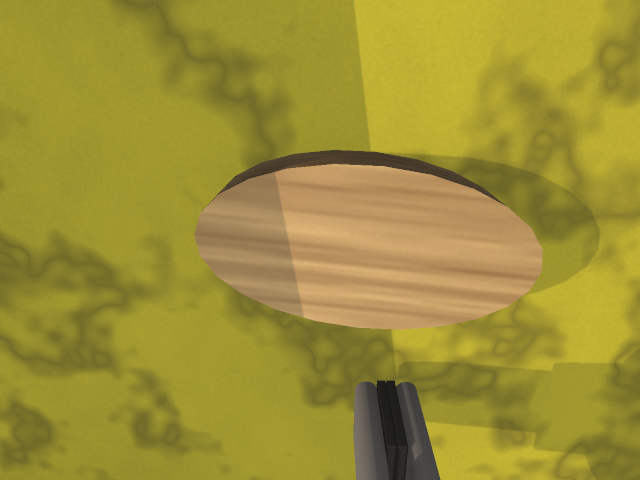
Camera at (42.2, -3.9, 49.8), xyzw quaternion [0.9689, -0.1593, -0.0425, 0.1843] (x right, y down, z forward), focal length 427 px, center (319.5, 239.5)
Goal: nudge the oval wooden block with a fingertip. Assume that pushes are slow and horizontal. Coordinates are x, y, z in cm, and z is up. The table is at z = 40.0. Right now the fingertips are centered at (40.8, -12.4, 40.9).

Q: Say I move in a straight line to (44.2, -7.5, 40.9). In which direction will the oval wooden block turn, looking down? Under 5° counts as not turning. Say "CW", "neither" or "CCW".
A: CCW

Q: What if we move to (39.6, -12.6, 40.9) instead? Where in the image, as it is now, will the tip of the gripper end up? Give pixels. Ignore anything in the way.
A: (340, 428)

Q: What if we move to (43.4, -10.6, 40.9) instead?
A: (467, 332)
